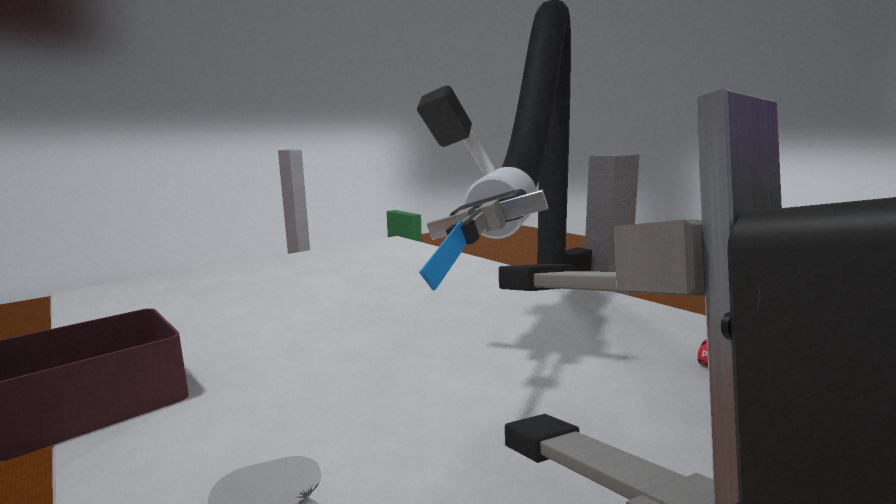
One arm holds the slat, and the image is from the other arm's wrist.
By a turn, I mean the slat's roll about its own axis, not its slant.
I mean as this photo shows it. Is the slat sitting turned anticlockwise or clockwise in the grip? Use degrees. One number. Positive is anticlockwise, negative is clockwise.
16
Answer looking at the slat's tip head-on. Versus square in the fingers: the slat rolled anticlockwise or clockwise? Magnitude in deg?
Anticlockwise, 16°
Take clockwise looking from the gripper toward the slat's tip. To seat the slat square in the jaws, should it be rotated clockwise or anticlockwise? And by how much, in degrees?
Anticlockwise, 16°
